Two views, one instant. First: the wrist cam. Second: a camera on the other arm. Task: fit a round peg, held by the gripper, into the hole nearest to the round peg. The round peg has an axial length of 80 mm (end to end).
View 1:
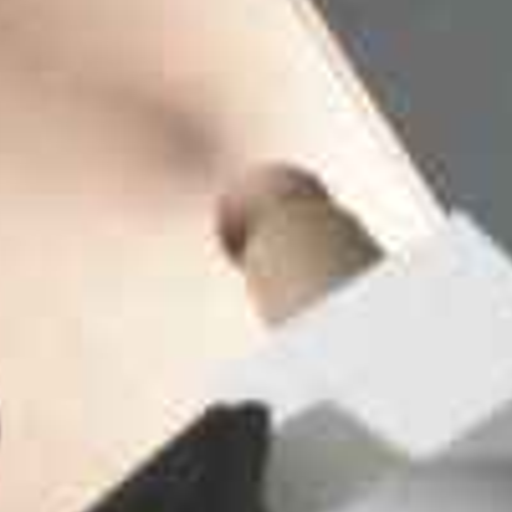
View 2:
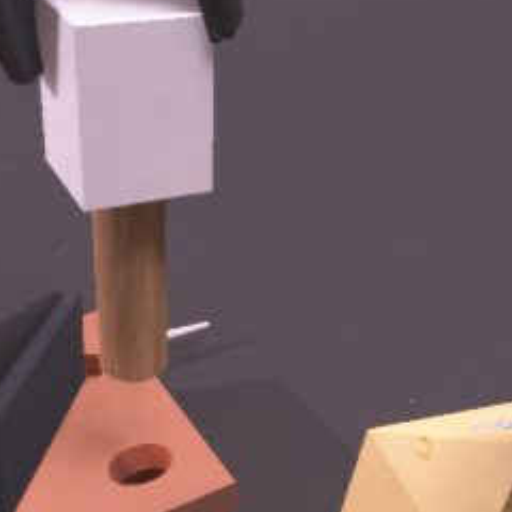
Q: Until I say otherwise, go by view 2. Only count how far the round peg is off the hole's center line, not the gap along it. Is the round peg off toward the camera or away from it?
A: away
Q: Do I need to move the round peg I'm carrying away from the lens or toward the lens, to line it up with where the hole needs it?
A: I need to move it toward the lens.
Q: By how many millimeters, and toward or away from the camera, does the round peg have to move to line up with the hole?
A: 1.1 mm toward the camera.
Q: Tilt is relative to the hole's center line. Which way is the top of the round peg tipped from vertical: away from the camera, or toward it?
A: toward
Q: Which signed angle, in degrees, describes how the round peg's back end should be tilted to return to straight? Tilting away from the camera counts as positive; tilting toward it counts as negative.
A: +4°
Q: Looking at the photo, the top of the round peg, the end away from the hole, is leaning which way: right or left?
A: right
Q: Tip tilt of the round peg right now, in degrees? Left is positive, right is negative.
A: +10°
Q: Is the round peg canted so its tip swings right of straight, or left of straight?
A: Left
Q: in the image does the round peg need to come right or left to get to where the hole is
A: left
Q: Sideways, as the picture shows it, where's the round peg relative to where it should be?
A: Too far right
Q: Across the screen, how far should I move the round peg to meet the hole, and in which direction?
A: 4.0 mm to the left
